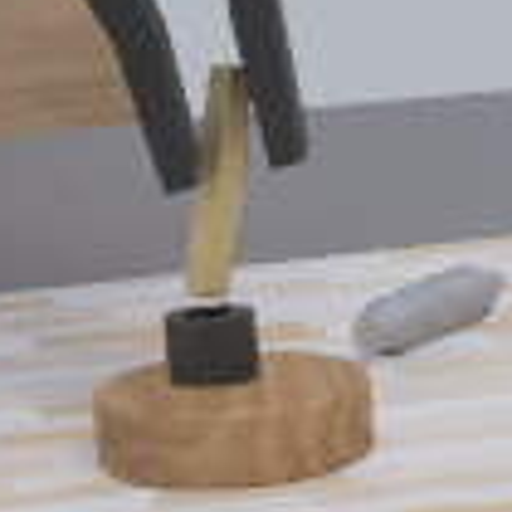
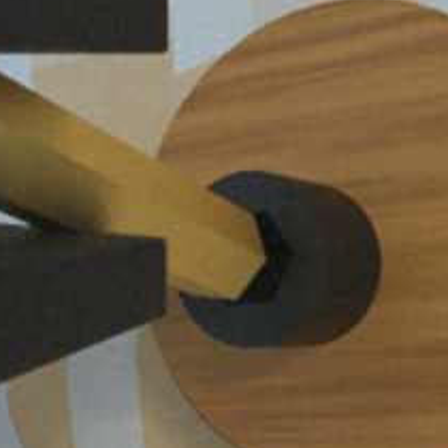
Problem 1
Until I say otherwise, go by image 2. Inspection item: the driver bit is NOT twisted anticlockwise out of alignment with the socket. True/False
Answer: True
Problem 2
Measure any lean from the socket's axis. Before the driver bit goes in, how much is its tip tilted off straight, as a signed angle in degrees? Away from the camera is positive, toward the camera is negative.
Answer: -2°
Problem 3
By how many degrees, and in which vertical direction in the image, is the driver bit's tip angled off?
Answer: 12° down
